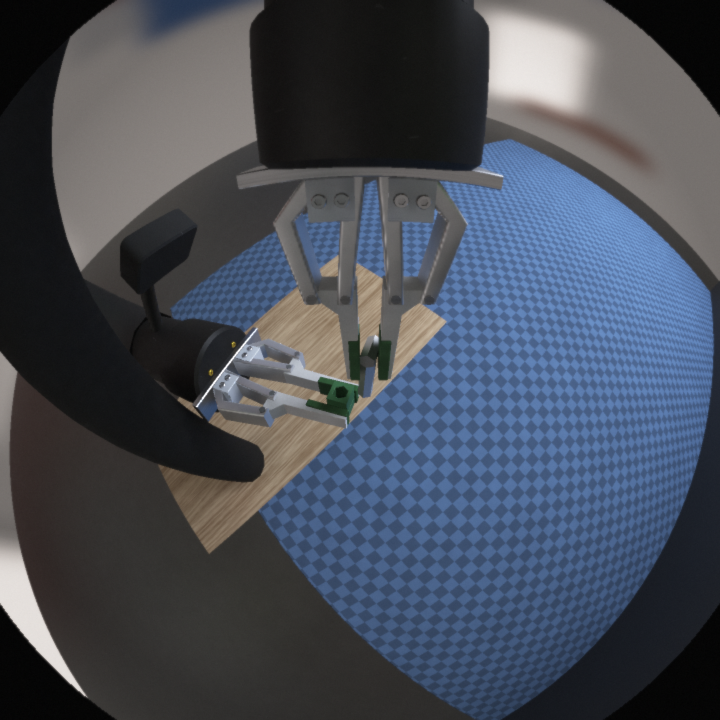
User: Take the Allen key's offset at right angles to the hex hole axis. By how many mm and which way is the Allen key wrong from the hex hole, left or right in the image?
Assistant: 16.6 mm right
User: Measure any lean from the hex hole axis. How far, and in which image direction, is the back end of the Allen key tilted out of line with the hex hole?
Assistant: 2° to the right
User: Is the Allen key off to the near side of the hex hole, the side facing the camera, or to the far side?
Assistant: near
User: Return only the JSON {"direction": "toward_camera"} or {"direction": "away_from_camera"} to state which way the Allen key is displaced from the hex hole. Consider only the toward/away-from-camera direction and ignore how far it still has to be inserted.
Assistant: {"direction": "toward_camera"}
